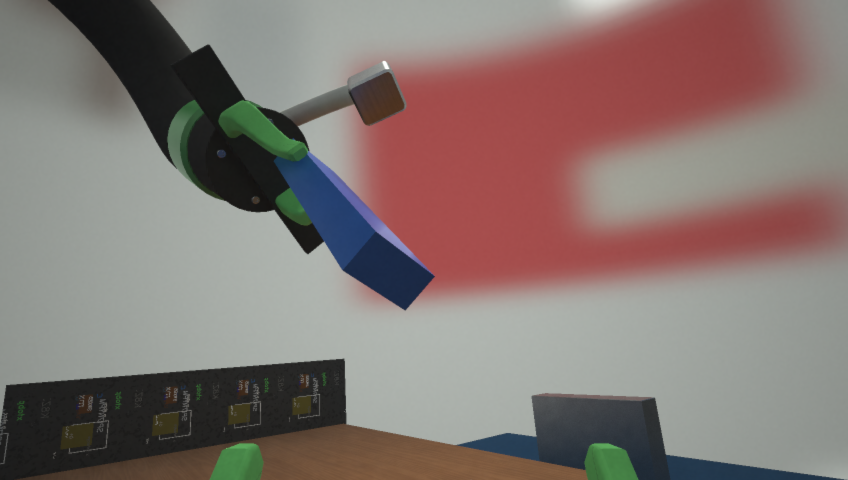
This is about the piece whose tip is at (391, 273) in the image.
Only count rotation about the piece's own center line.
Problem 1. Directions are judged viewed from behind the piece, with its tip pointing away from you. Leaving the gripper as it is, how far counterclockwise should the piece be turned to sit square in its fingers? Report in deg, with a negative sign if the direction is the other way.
+20
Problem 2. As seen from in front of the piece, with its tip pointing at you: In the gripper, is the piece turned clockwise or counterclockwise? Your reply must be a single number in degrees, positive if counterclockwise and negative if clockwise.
+20
